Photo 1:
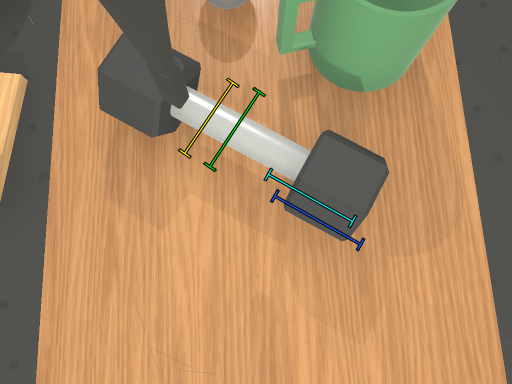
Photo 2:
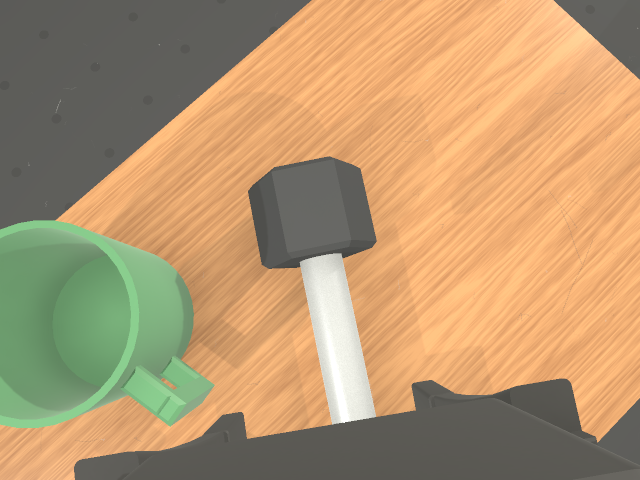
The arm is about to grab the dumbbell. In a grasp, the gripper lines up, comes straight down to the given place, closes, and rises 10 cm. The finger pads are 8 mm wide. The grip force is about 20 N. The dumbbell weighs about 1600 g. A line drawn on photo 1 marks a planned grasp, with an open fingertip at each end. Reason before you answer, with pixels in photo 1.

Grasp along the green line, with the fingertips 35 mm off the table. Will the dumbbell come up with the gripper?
Open fingertips: [209, 166] and [259, 92]
Way in: clear.
The fingers overlap it by 6 mm from their tips.
They meet a corner or a slope.
That's too steep for friction to hold.
Answer: No
